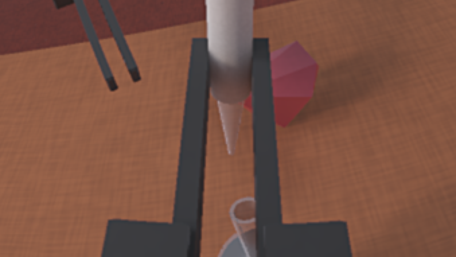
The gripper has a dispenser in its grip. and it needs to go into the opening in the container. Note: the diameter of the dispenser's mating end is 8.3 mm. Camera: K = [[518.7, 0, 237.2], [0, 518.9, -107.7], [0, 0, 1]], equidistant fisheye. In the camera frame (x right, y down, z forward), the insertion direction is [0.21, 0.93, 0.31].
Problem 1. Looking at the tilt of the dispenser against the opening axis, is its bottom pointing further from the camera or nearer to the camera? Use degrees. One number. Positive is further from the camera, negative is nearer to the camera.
8
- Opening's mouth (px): [246, 210]
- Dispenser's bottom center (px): [231, 153]
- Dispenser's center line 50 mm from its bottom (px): [230, 30]
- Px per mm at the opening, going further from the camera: 2.2
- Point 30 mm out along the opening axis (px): [226, 156]
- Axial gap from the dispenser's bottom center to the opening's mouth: 31.0 mm
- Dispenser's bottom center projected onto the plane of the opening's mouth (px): [251, 209]
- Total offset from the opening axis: 1.8 mm
